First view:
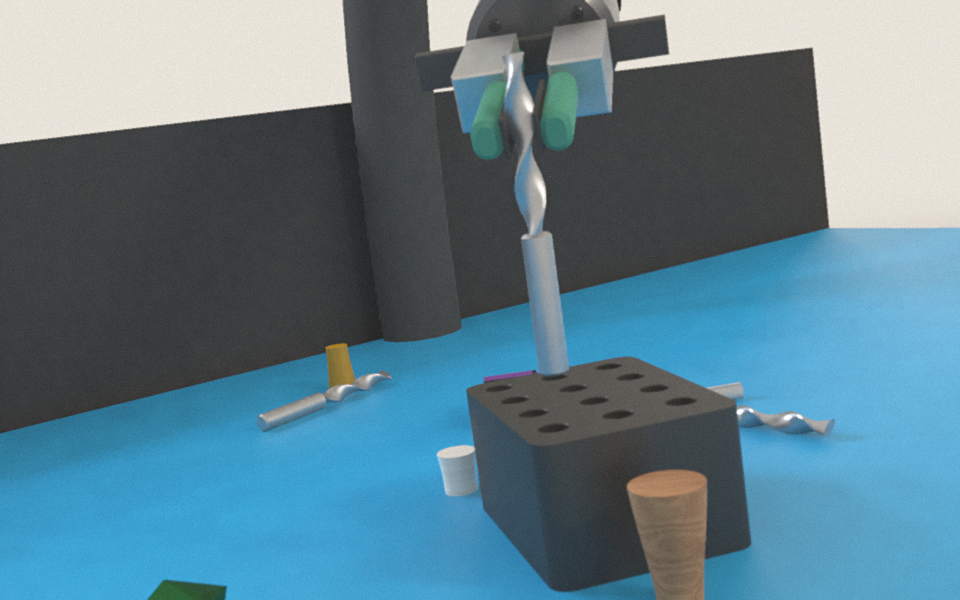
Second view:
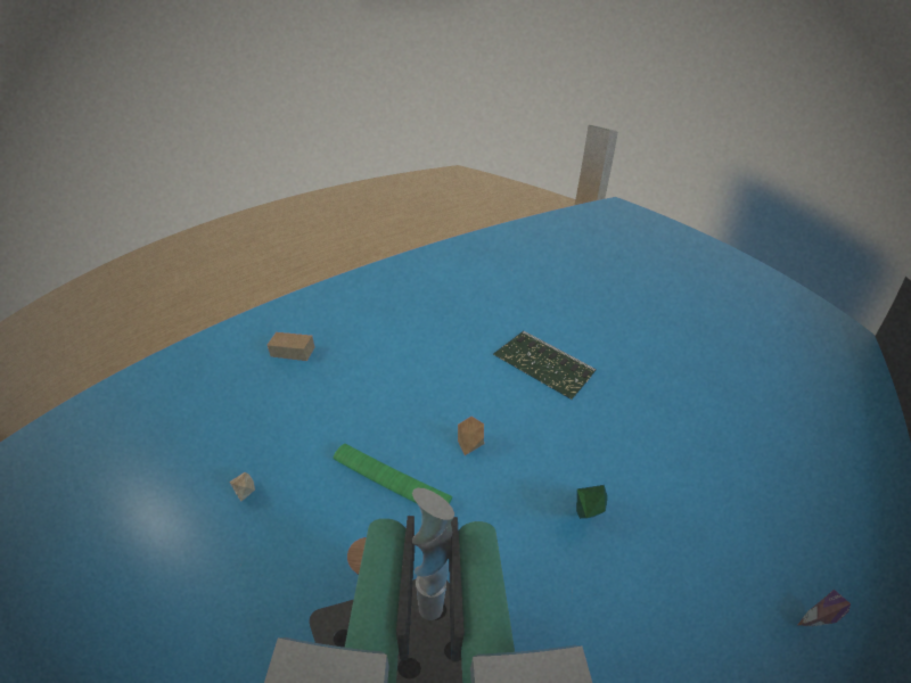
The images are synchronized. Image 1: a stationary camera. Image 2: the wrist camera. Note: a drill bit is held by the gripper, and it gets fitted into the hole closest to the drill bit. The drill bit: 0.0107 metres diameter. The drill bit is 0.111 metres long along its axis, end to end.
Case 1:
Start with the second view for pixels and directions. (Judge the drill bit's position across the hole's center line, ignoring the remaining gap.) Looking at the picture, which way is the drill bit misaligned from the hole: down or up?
Down

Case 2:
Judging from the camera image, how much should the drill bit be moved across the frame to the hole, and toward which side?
2.4 mm toward the right
